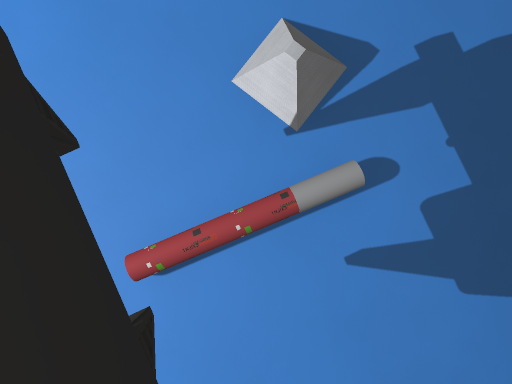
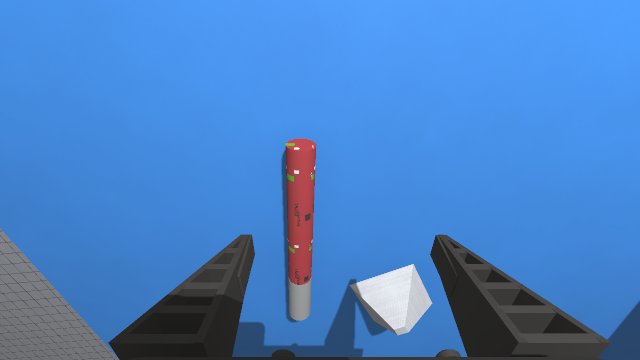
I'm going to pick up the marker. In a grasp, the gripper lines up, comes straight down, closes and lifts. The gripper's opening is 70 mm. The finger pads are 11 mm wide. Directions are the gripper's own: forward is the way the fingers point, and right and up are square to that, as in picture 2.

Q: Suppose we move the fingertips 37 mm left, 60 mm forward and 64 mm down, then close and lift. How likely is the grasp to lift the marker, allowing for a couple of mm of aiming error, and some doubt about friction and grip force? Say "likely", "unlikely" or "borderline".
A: likely

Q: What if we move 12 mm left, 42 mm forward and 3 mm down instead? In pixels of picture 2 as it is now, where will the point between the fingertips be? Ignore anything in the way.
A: [313, 191]

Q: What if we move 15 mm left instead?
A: [304, 244]

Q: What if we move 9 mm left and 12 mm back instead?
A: [320, 267]

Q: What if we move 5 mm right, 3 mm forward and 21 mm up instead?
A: [359, 194]

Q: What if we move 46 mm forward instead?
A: [336, 182]

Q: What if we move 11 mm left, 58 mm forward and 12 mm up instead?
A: [315, 152]

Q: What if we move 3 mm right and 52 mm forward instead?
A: [342, 177]
